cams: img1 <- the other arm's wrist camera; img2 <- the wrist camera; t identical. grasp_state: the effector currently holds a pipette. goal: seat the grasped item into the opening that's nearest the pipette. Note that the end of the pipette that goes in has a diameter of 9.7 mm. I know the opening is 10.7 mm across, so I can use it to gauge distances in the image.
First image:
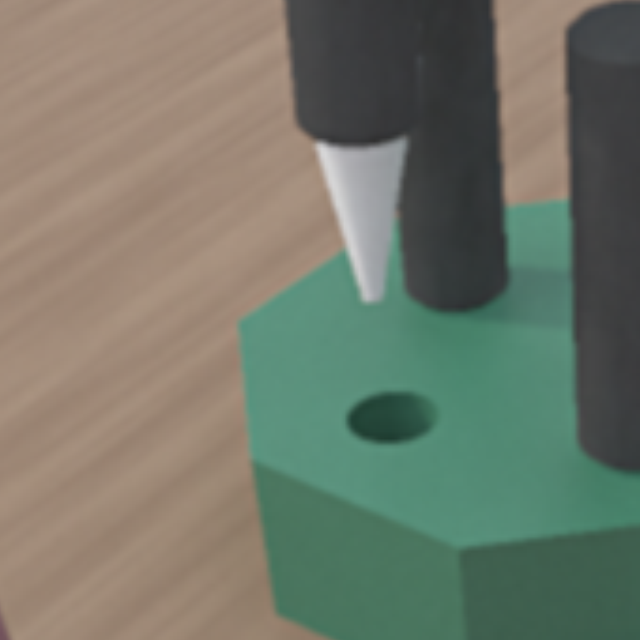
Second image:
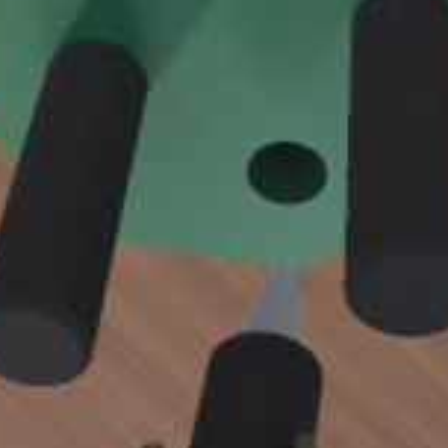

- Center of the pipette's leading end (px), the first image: (373, 297)
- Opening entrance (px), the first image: (392, 417)
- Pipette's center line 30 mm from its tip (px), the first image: (352, 22)
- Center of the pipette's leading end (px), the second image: (286, 261)
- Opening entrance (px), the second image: (287, 173)
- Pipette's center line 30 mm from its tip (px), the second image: (254, 435)
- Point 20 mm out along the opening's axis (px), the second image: (279, 276)
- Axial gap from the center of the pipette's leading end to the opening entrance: 16.2 mm
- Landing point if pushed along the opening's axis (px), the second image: (292, 179)
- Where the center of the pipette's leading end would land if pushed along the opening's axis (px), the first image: (386, 422)
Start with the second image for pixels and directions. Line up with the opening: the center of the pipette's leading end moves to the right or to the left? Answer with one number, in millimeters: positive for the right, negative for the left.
-0.8
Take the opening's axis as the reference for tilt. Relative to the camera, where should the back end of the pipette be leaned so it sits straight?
Away from the camera
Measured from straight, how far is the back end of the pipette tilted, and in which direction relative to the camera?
2.0°, toward the camera
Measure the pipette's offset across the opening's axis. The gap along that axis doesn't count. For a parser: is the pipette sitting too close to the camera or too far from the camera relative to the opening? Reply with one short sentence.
It is too far from the camera.
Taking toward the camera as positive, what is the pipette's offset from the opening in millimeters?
-0.9 mm
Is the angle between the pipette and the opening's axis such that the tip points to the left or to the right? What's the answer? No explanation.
Right
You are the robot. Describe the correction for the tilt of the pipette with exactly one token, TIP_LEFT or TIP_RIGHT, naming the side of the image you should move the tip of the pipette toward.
TIP_LEFT
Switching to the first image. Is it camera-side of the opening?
Yes.
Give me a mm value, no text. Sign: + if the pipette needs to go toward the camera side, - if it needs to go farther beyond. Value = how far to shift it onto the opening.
-0.9
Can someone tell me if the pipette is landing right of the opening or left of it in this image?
It's landing left of it.
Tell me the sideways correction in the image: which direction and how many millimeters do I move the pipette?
Right, 0.8 mm
